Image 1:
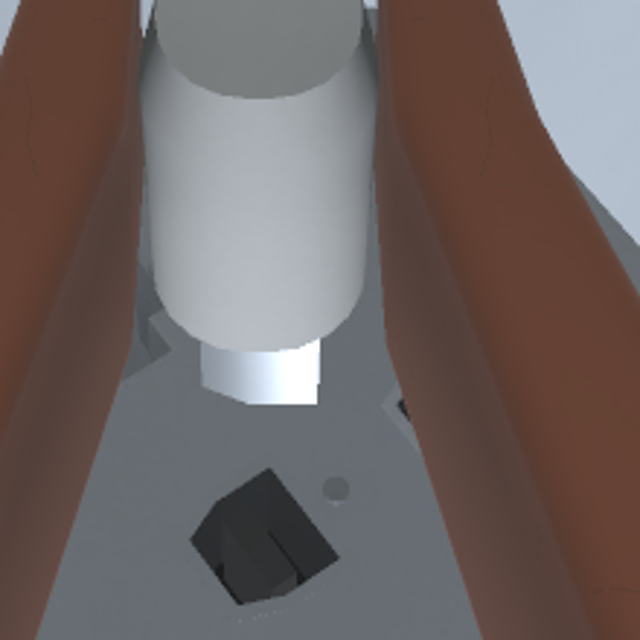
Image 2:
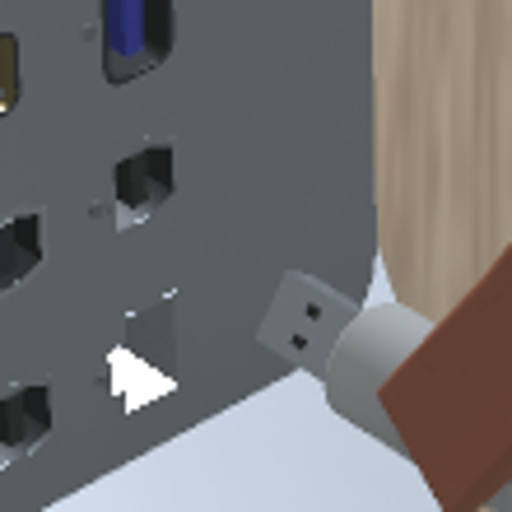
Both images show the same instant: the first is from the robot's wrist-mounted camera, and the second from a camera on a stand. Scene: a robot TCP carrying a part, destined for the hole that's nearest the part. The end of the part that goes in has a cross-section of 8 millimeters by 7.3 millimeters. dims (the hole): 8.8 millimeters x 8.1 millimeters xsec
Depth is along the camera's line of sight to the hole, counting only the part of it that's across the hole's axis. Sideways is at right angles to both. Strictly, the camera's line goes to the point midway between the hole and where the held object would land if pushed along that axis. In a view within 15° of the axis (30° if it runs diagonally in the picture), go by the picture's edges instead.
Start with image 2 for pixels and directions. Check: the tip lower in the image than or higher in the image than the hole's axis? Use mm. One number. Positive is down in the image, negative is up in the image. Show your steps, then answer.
Tip at x=291, y=308, hole at x=144, y=183
Gap along the axis ≈ 25.5 mm
Pushed straight in, it lands at x=133, y=207
Its miss has a component of 26.0 px down in the image
Scale that way ≈ 9.34 px/mm
Offset = 26.0 / 9.34 = 2.8 mm
Answer: 2.8
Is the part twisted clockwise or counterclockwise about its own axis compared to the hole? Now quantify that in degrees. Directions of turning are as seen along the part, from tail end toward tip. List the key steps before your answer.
Across its tip, its midline runs from x=275, y=342 to x=307, y=274
Matched to the hole, that would run from x=292, y=339 to x=290, y=277
So it's rolled about 35° clockwise
Answer: clockwise, 35°
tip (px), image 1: x=259, y=348
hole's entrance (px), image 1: x=259, y=542
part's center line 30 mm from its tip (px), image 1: x=258, y=101
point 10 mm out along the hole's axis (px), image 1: x=259, y=486
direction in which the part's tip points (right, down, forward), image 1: [0.00, 0.52, 0.85]
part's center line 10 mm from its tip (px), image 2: x=355, y=349
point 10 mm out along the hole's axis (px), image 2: x=205, y=222
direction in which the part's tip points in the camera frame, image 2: [-0.66, -0.36, 0.66]
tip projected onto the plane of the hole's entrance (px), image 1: x=259, y=505
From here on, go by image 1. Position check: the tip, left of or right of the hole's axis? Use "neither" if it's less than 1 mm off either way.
neither
